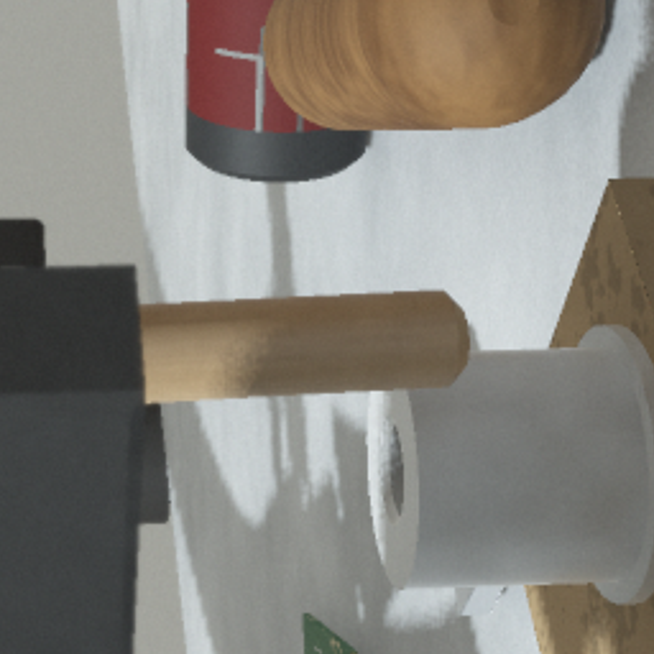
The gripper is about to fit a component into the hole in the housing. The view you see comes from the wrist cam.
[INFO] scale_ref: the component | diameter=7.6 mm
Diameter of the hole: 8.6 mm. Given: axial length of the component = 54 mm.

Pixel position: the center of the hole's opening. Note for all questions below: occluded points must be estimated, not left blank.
(391, 470)
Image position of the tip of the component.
(459, 337)
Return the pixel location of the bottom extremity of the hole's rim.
(393, 517)
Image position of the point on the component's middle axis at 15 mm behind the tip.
(267, 347)
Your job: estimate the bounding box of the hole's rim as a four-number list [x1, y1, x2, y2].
[381, 424, 401, 517]
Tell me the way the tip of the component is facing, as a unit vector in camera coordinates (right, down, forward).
[1.00, -0.05, 0.07]
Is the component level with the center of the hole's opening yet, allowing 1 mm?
Yes
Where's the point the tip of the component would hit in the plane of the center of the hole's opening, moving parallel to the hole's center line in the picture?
(462, 337)
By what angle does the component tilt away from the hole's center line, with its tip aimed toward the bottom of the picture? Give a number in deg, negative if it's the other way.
-1
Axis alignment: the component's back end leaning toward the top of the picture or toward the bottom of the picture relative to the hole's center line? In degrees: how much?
1° down
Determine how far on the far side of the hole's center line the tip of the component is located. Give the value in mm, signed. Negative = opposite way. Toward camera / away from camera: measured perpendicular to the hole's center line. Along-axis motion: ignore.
-28.2
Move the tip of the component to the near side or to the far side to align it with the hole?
Far side
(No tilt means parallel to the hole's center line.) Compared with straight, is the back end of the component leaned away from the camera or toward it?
Toward the camera
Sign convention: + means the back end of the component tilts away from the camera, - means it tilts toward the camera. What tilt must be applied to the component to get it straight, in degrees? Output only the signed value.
+3
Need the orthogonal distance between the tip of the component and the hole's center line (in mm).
30.2
